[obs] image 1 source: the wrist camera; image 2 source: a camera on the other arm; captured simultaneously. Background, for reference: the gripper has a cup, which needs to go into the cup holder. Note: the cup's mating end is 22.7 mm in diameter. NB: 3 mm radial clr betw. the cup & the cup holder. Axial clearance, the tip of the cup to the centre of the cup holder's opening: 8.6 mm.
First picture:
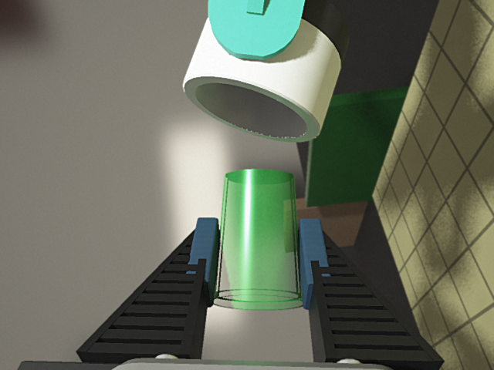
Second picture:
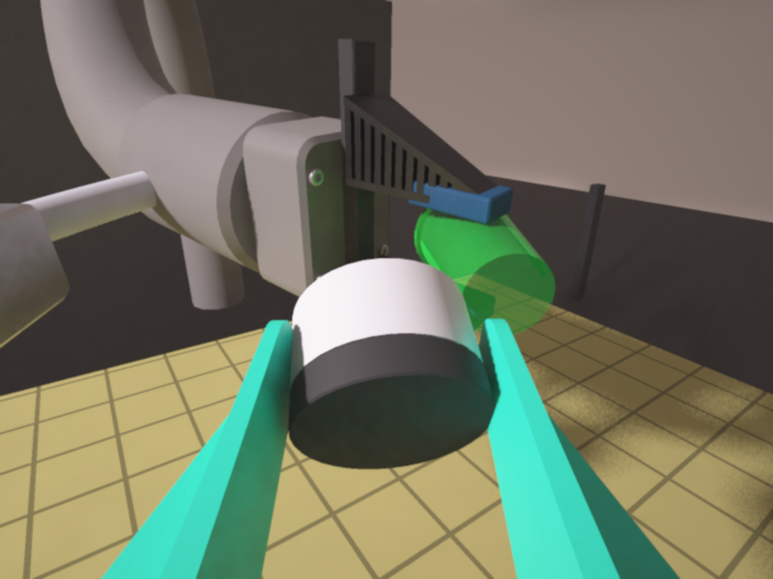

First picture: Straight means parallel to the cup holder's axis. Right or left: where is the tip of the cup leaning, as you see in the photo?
left

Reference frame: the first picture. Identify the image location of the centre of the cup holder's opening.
(250, 113)

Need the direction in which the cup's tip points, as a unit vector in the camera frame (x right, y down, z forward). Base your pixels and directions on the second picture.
[0.12, 0.49, -0.86]

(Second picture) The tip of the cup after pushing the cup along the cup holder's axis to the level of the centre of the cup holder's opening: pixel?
(519, 326)

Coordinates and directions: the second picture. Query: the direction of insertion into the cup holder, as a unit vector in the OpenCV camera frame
[0.11, 0.73, -0.67]

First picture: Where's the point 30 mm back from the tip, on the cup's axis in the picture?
(258, 270)

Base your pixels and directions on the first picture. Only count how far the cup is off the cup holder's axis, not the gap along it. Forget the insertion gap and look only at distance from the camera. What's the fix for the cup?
Move it toward the camera.

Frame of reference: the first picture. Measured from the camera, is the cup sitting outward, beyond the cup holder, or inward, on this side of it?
Outward

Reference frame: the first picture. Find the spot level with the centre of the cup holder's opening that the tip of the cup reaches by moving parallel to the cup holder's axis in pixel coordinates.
(267, 152)

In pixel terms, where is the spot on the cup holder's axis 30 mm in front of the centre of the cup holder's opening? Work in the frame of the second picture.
(368, 226)

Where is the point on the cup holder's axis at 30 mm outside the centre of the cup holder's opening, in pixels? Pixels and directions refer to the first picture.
(209, 230)

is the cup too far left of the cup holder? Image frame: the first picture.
no

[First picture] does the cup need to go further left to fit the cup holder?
yes

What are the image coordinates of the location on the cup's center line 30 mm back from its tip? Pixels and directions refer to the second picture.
(471, 245)

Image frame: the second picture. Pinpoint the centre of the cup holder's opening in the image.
(379, 319)

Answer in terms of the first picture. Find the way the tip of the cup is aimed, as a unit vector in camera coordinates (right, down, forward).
[0.02, -0.99, 0.15]

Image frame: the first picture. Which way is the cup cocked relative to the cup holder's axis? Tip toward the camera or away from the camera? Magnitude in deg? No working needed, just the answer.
Away, 2 degrees

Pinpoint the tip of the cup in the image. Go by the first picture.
(259, 176)

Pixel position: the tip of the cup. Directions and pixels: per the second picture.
(508, 297)
